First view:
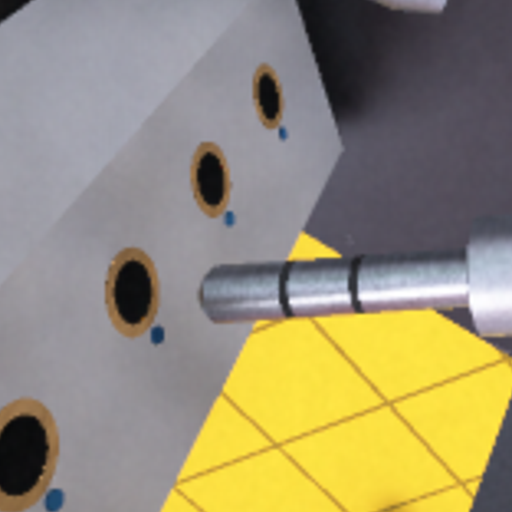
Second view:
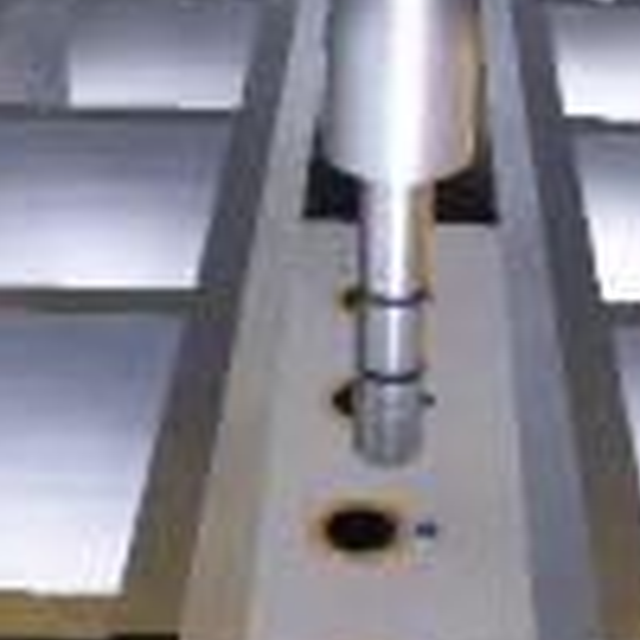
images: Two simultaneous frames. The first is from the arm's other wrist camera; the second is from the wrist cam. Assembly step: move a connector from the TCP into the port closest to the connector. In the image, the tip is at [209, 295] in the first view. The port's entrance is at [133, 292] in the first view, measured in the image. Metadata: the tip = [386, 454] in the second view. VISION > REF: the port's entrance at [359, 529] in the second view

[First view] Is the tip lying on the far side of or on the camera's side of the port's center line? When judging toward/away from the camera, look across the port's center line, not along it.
Far side

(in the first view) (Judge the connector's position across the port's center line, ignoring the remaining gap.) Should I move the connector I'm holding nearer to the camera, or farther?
I should move it nearer.
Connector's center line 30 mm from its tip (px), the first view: [482, 276]
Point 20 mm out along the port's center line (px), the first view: [318, 276]
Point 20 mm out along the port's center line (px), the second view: [362, 331]
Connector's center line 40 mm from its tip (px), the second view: [401, 42]
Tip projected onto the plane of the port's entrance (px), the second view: [384, 521]
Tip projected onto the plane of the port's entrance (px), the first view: [147, 300]
